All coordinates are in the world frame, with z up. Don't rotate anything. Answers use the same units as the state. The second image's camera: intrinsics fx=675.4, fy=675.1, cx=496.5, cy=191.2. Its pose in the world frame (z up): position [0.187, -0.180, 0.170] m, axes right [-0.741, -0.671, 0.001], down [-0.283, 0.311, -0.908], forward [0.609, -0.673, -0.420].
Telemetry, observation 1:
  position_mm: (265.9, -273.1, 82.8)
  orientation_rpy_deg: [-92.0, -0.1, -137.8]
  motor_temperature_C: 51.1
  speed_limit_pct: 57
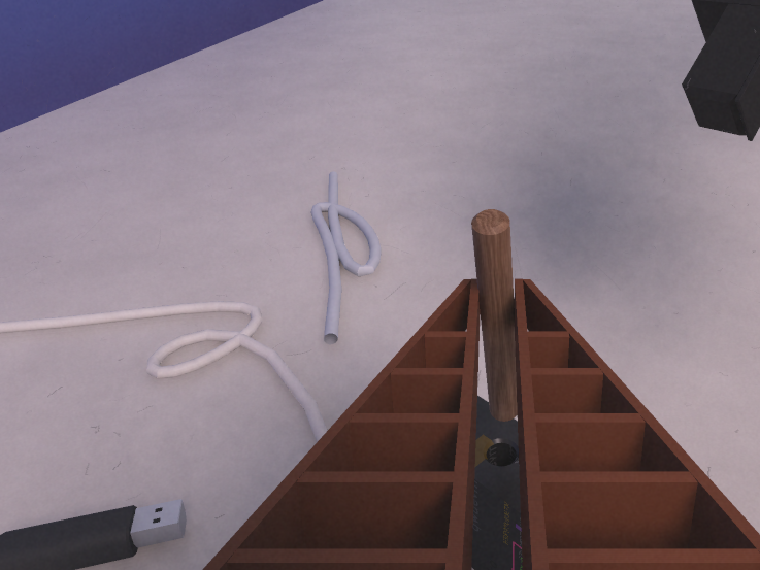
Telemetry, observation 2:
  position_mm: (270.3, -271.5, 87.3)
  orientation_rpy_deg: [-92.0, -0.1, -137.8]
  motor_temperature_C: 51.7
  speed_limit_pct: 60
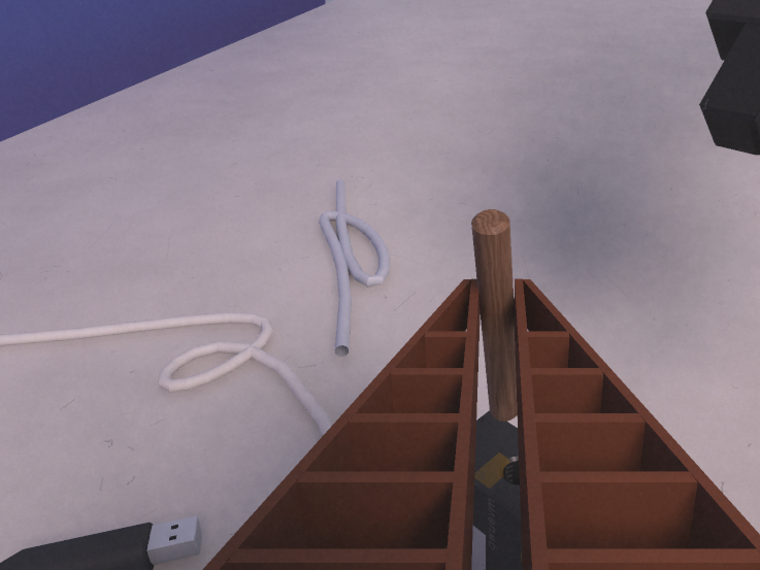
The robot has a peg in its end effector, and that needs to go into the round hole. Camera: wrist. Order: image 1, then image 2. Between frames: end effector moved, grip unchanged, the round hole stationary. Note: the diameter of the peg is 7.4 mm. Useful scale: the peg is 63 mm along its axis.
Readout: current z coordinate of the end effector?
87.3
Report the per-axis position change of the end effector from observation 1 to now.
(4.4, 1.6, 4.5)
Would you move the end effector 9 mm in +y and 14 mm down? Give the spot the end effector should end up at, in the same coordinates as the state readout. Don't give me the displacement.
(270.3, -262.5, 73.3)
